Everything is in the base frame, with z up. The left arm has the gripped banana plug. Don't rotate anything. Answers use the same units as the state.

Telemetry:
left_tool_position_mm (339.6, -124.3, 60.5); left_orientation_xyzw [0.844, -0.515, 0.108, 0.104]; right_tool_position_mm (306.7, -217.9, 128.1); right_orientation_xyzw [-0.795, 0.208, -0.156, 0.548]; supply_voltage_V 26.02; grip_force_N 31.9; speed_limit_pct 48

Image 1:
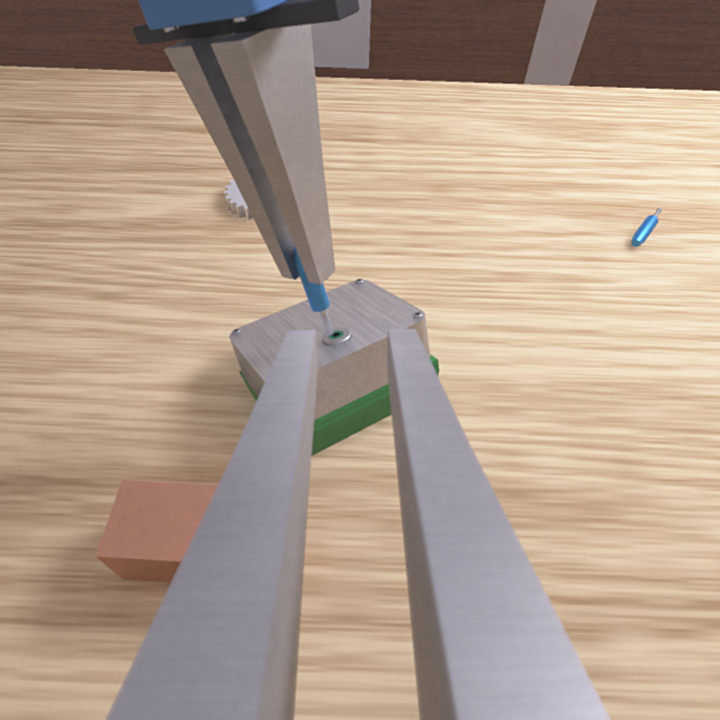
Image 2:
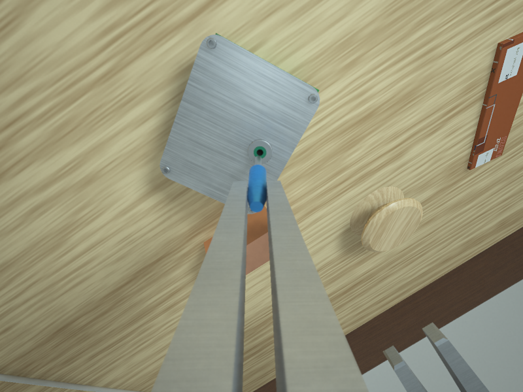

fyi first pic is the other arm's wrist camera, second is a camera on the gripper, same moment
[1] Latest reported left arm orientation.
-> [0.844, -0.515, 0.108, 0.104]

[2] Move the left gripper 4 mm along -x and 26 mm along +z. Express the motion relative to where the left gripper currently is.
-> (-4.0, 0.0, 26.0)
